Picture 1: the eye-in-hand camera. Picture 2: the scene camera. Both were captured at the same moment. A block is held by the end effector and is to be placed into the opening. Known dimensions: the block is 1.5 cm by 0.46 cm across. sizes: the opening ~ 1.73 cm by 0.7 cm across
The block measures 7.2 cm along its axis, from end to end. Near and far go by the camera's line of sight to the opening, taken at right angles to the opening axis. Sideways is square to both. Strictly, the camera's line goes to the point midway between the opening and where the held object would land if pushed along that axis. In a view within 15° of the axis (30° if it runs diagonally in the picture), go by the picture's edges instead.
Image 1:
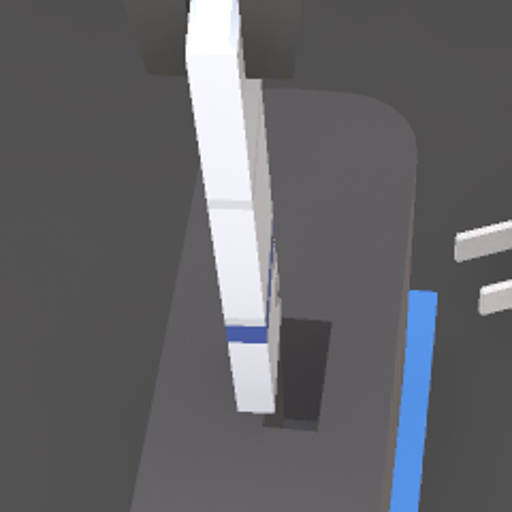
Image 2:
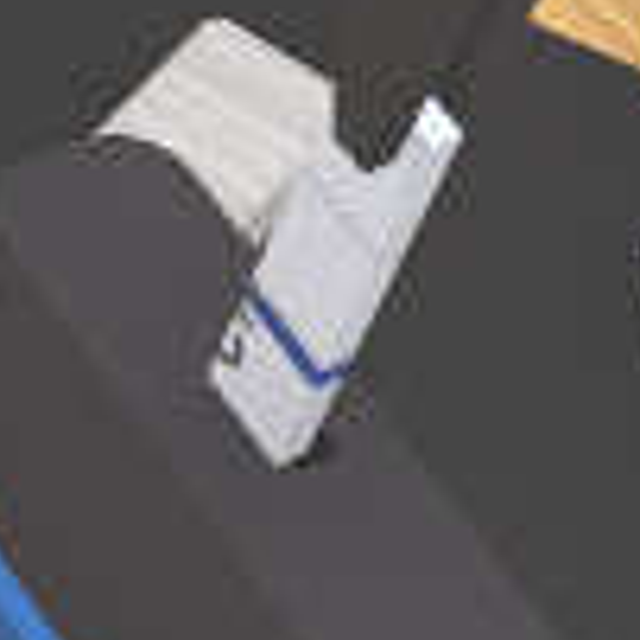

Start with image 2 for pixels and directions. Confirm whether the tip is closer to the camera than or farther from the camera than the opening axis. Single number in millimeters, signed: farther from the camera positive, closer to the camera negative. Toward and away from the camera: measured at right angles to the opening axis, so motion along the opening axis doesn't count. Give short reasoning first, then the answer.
Image 2: tip at (254, 417), opening at (281, 413)
Image 1: tip at (260, 362), opening at (297, 373)
Let g be the gap along the axis, d the offset away from image 2's camera, and s the offset to the right in image 2
s ≈ -3.1 mm
In image 2 it looks -1.6 mm out along the axis: 0.66 g + 0.75 d = -1.6
In image 1 it looks -4.8 mm across the axis (right is positive): 0.82 d + 0.57 s = -4.8
Solving: g = 1.8 mm, d = -3.7 mm
Final answer: -3.7
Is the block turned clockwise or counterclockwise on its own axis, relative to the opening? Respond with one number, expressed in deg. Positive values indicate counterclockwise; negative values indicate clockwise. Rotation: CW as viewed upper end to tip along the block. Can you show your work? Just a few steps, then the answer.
Across its tip, its midline runs from (223, 376) to (284, 458)
Matched to the opening, that would run from (226, 375) to (281, 459)
So it's rolled about 4° counterclockwise
Final answer: +4
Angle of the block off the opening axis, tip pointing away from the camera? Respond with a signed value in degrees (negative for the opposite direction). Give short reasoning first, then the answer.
Tip at (254, 417)
50 mm back along its center line: (361, 194)
If it were straight, that would be at (334, 158)
The difference has a component of 24.1 px closer to the camera
At about 6.0 px/mm, that's 24.1 / 6.0 = 4.0 mm
Its upper end leans asin(4.0 / 50) = 5° that way, so its tip points farther from the camera
Final answer: +5
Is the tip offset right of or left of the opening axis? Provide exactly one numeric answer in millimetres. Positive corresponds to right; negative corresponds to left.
-3.1
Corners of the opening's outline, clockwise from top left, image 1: (279, 317), (332, 321), (317, 431), (262, 426)
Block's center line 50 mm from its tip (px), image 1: (233, 127)
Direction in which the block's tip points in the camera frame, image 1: [0.01, 0.45, 0.90]
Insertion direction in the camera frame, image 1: [0.00, 0.55, 0.84]
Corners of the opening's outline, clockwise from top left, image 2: (221, 372), (266, 356), (341, 454), (296, 471)
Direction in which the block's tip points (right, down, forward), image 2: [-0.10, 0.64, 0.76]
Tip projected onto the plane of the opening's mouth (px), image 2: (251, 426)
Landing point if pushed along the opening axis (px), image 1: (260, 371)
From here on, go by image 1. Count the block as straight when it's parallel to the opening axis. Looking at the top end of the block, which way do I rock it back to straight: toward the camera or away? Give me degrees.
Away from the camera, 7°
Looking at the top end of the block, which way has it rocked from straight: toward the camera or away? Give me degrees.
Toward the camera, 7°
